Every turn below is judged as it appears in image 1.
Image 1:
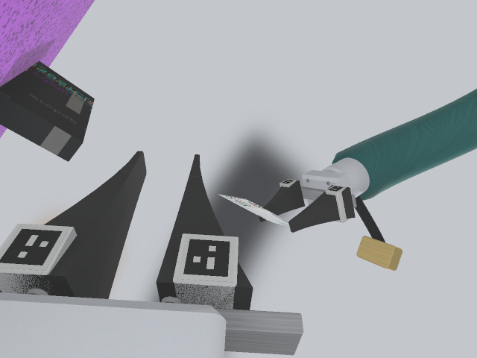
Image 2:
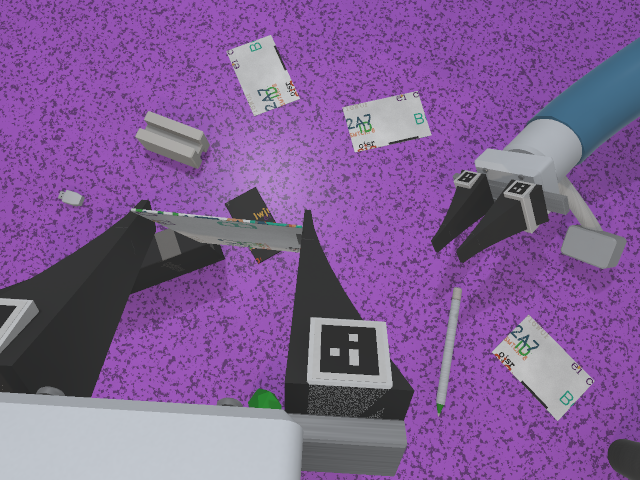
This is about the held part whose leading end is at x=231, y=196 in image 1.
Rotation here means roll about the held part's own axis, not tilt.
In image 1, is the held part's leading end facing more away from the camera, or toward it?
Toward
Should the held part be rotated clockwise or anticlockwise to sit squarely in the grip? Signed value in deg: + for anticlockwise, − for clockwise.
-2
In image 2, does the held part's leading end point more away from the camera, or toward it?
Away
